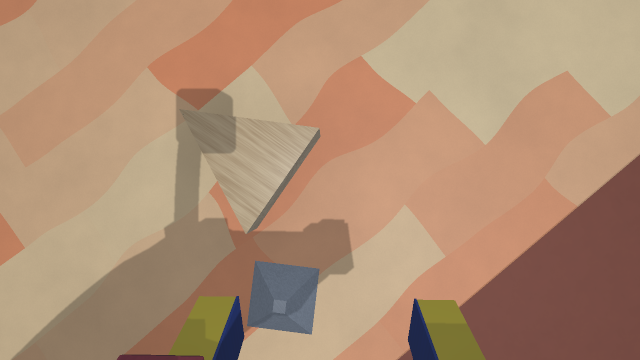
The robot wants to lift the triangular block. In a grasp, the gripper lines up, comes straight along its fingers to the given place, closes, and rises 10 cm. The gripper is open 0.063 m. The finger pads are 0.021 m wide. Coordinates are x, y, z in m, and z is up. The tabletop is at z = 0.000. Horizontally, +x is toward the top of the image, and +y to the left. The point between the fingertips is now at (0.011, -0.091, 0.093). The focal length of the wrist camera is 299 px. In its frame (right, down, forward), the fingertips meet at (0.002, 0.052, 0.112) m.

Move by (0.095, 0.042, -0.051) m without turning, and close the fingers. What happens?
The fingers miss it, and close on air.

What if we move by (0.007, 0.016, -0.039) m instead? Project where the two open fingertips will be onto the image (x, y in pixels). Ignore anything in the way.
(232, 269) and (356, 271)

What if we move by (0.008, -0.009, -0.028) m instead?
(277, 274) and (411, 276)
